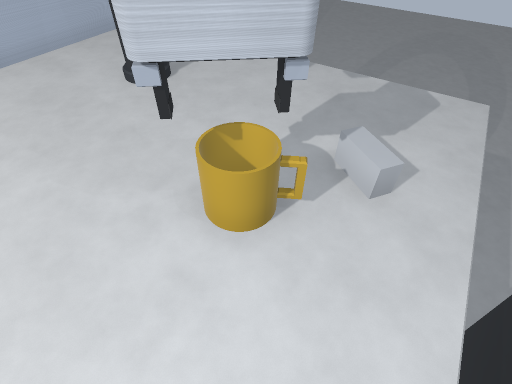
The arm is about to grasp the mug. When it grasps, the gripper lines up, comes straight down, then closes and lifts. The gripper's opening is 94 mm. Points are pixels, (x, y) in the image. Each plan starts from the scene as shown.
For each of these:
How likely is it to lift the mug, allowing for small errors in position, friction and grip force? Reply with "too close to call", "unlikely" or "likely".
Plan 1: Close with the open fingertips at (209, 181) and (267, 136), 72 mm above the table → likely
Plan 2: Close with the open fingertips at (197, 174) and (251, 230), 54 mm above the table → unlikely
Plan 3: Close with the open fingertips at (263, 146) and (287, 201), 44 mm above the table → likely
